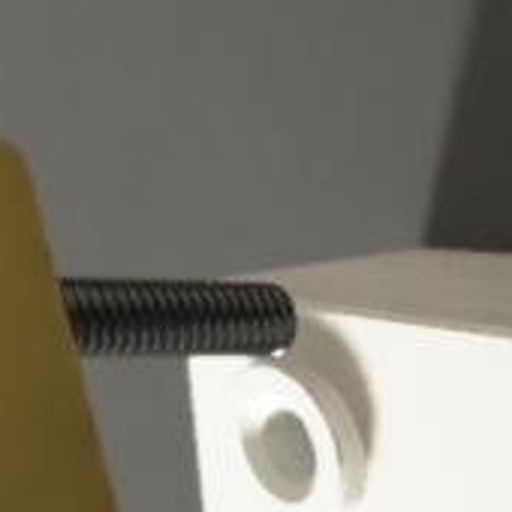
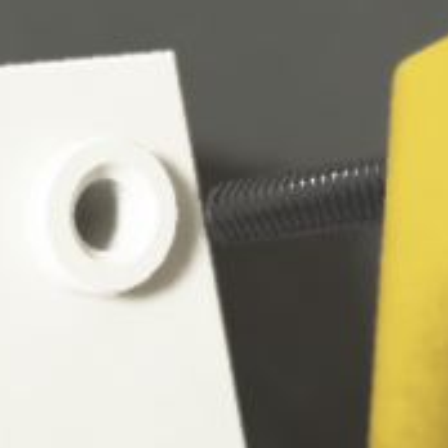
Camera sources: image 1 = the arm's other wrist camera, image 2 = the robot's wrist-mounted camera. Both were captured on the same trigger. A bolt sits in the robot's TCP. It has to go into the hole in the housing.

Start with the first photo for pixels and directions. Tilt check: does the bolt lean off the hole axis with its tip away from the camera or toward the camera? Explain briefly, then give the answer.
If it were straight, the bolt would be seen about 51° from end-on
It's seen about 48° from end-on
Its rear end leans 51 - 48 = 3° toward the camera, so its tip points away from the camera
Final answer: Away
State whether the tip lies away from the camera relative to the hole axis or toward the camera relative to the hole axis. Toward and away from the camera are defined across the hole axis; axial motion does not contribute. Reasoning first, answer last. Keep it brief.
The first photo: tip at (272, 319), hole at (277, 448)
The second photo: tip at (225, 213), hole at (114, 212)
Let g be the gap along the axis, d the offset away from the first photo's camera, and s the offset downward in the first photo
s ≈ -13.1 mm
In the first photo it looks -3.7 mm out along the axis: 0.79 g + 0.61 d + 0.04 s = -3.7
In the second photo it looks 2.7 mm across the axis (down is positive): -0.94 d + 0.33 s = 2.7
Solving: g = 1.7 mm, d = -7.5 mm
Final answer: Toward
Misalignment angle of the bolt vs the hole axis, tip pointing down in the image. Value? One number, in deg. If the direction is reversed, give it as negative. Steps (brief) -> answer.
Tip at (272, 319)
20 mm back along its center line: (111, 317)
If it were straight, that would be at (109, 346)
The difference has a component of 27.2 px up in the image
At about 10.26 px/mm, that's 27.2 / 10.26 = 2.7 mm
Its rear end leans asin(2.7 / 20) = 8° that way, so its tip points down in the image
Final answer: +8
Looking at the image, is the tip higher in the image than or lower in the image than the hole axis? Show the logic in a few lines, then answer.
Tip at (272, 319), hole at (277, 448)
Gap along the axis ≈ 1.7 mm
Pushed straight in, it lands at (285, 317)
Its miss has a component of 127.9 px up in the image
Scale that way ≈ 9.8 px/mm
Offset = 127.9 / 9.8 = 13.1 mm
Final answer: Higher
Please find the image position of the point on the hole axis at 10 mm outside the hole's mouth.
(200, 464)
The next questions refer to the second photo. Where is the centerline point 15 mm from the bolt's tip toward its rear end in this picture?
(322, 199)
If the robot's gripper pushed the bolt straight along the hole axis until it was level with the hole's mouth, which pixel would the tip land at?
(216, 215)
